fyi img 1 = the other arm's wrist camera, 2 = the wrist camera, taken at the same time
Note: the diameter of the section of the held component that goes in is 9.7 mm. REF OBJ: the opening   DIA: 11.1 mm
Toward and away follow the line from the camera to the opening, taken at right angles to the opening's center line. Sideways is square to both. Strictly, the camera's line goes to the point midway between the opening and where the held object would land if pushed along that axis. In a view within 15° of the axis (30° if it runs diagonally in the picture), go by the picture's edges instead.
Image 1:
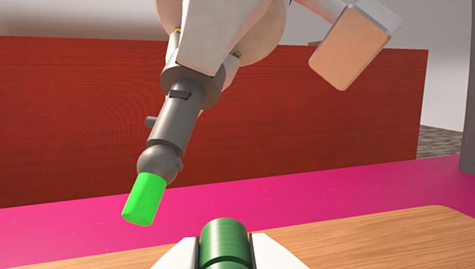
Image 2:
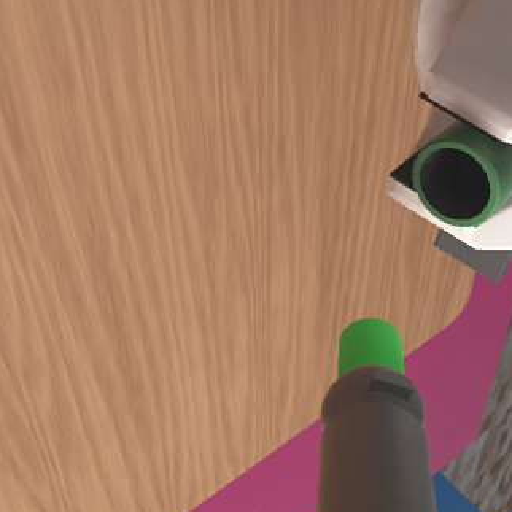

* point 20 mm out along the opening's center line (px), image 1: [222, 193]
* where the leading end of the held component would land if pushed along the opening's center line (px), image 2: [397, 315]
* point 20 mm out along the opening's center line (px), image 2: [385, 247]
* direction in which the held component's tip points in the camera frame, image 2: [-0.05, -0.46, 0.88]
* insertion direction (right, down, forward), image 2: [0.47, -0.49, 0.73]
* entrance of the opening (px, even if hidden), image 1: [224, 235]
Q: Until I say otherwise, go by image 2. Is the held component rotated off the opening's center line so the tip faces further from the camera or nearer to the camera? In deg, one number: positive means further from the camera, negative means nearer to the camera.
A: 24.8
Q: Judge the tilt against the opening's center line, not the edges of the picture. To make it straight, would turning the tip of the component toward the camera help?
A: Yes
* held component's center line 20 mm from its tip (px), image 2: [372, 418]
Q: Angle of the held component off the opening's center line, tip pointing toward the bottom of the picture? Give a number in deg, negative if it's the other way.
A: -20.2
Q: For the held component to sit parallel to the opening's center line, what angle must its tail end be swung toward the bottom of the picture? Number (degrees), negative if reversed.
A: -20.2
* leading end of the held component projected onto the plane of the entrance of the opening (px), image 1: [129, 241]
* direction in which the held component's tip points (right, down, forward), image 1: [-0.21, 0.79, -0.57]
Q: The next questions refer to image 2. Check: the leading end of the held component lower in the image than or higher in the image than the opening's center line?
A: lower
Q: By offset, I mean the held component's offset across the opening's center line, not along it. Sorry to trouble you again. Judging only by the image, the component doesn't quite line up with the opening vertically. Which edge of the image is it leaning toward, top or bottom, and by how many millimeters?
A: Bottom, 8 mm
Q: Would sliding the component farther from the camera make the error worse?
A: Yes
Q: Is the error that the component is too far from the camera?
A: Yes
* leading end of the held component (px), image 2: [370, 343]
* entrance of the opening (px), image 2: [454, 184]
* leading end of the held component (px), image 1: [136, 220]
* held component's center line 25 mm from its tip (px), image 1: [163, 153]
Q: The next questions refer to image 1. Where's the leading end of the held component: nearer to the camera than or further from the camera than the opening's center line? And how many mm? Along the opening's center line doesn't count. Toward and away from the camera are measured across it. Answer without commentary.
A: 5 mm further
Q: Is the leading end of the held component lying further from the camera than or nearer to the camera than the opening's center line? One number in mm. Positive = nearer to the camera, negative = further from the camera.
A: -5
